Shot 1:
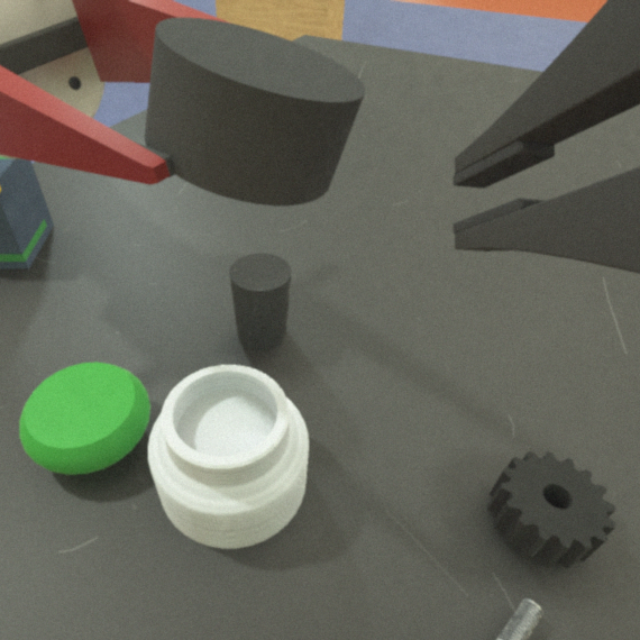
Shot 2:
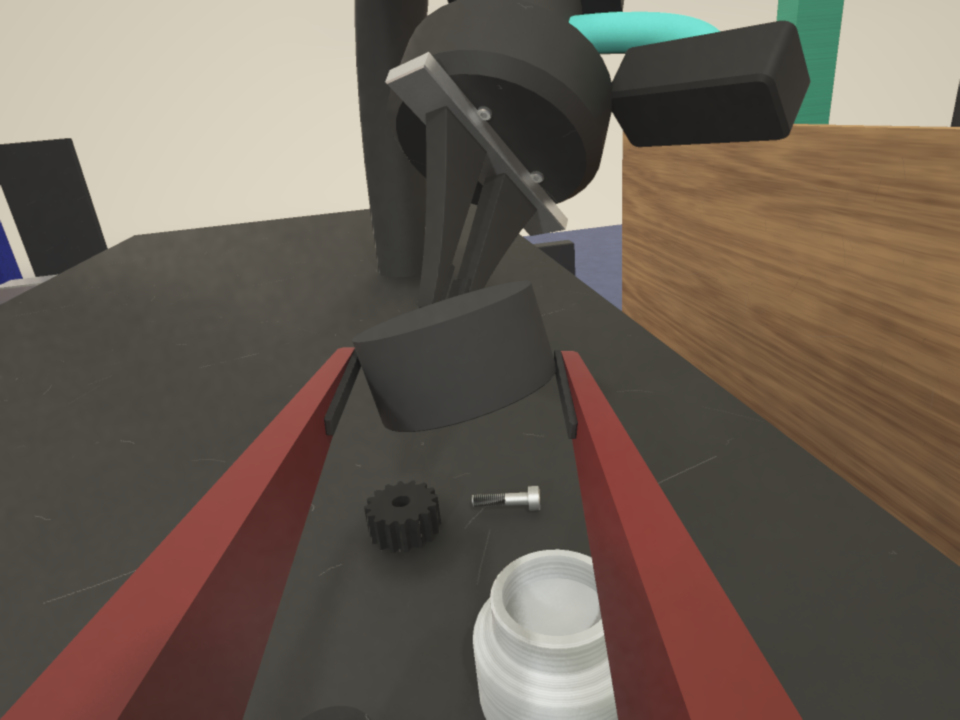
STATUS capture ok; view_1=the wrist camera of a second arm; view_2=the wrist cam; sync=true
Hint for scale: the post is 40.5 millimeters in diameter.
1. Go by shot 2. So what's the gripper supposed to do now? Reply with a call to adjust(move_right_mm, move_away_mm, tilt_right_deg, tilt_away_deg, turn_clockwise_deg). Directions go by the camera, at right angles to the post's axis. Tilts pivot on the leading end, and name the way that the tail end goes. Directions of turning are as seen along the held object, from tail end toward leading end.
adjust(19.4, 8.2, 13, -10, 0)
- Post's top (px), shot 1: (225, 410)
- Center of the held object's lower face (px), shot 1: (240, 155)
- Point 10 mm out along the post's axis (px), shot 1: (222, 390)
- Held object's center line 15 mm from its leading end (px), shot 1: (256, 90)
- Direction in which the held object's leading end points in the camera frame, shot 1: [-0.25, 0.71, 0.66]
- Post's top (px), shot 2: (555, 592)
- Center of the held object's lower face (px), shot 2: (469, 393)
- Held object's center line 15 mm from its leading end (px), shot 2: (450, 336)
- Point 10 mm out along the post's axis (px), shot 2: (554, 566)
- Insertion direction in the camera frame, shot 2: [0.08, 0.92, 0.39]
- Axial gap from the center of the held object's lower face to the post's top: 73.7 mm
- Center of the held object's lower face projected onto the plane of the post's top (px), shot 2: (492, 617)
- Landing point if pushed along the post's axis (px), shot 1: (251, 364)

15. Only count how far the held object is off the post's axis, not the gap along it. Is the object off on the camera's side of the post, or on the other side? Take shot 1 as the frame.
the other side

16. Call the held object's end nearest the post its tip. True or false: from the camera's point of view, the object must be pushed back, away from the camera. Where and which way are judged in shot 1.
False
